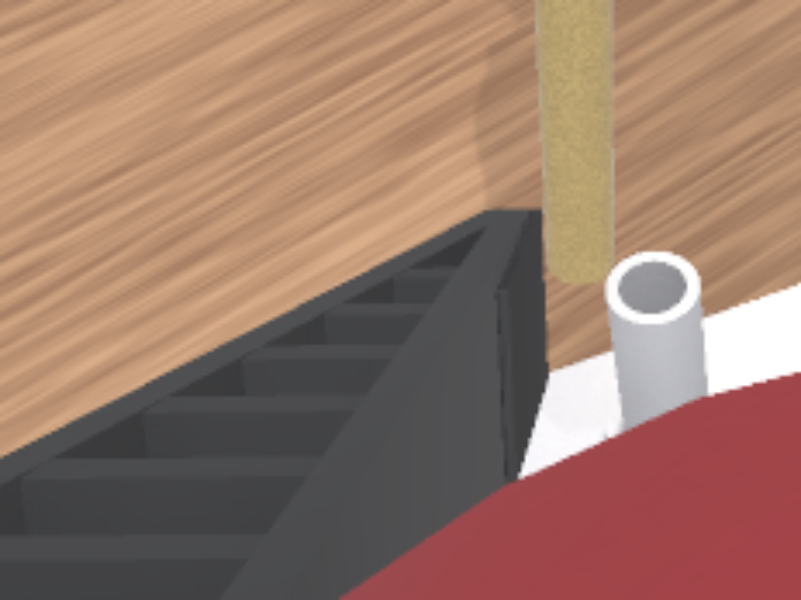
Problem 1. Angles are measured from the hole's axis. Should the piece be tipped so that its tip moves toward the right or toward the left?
Its tip should move toward the right.
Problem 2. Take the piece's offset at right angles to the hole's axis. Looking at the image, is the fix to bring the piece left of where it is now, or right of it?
The fix is to bring it right.
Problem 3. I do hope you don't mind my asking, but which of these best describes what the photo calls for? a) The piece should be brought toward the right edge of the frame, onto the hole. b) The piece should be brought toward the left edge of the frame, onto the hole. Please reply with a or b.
a
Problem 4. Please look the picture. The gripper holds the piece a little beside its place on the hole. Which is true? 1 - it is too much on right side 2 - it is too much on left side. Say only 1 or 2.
2
